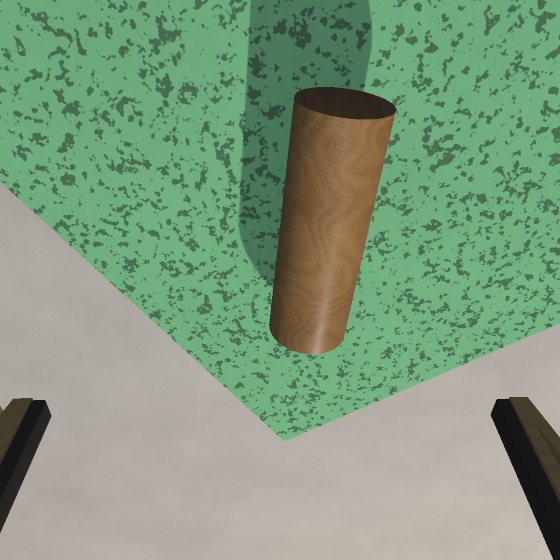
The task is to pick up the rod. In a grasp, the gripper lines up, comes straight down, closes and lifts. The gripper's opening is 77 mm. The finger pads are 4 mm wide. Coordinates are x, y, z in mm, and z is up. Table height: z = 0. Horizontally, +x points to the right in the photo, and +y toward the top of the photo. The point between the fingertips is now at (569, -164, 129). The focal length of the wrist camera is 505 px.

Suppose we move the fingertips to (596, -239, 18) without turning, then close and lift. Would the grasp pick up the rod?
Yes.

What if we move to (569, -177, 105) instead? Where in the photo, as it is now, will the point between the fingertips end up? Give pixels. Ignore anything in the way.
(273, 360)

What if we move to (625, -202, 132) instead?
(536, 530)

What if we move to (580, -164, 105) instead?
(328, 317)

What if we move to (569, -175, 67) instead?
(272, 260)

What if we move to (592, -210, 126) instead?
(376, 525)

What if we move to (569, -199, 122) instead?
(273, 485)

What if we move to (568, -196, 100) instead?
(270, 401)
